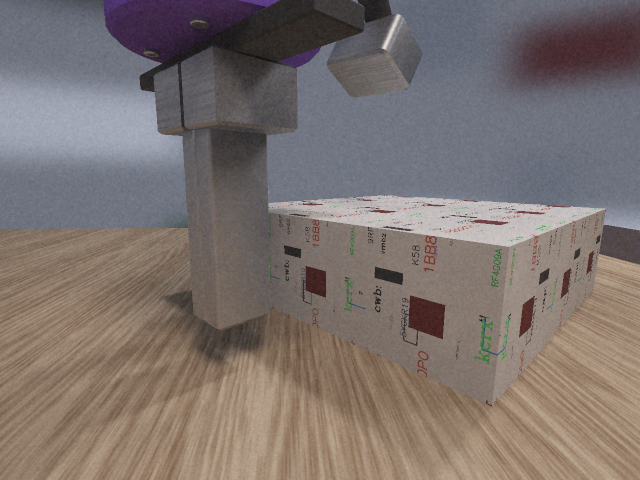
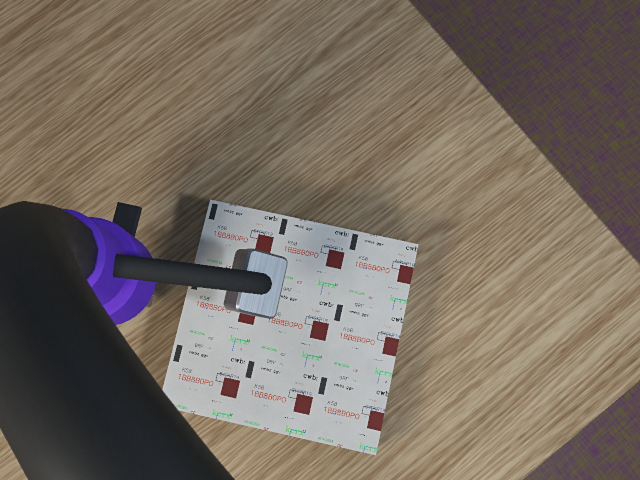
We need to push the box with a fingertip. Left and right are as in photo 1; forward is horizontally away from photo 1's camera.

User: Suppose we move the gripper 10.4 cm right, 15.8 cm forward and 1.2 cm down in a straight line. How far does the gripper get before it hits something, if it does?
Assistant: About 3.3 cm
